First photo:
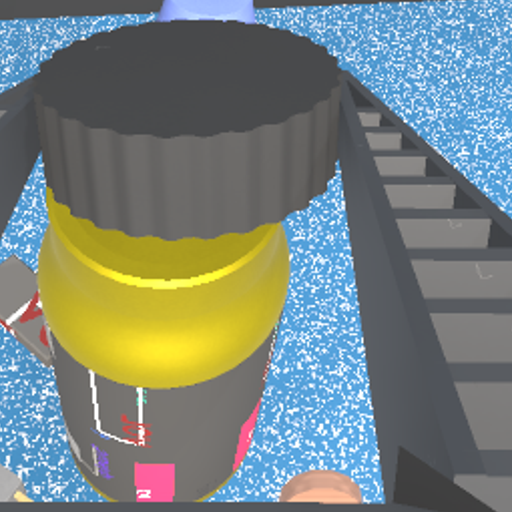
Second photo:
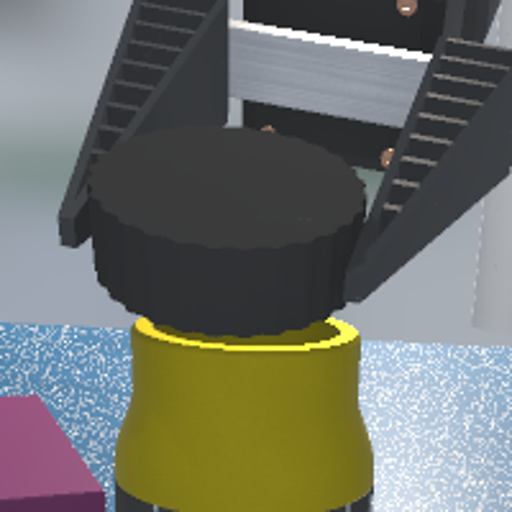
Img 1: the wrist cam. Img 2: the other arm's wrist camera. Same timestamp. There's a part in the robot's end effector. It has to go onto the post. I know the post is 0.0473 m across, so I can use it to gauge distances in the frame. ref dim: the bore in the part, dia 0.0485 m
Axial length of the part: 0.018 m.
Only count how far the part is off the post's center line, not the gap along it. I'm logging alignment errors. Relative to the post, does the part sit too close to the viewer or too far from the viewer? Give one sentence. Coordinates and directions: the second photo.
It sits too far from the viewer.
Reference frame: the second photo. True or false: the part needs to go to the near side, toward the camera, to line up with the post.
True
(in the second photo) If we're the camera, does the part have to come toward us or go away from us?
toward us
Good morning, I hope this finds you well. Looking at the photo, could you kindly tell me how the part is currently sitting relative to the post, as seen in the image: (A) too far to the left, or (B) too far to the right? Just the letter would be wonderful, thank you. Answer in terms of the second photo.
A
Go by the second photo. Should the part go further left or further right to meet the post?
right
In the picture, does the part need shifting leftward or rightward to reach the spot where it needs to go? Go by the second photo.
It needs shifting rightward.
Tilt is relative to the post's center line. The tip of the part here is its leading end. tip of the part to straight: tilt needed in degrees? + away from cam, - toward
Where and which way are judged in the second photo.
-20.4°
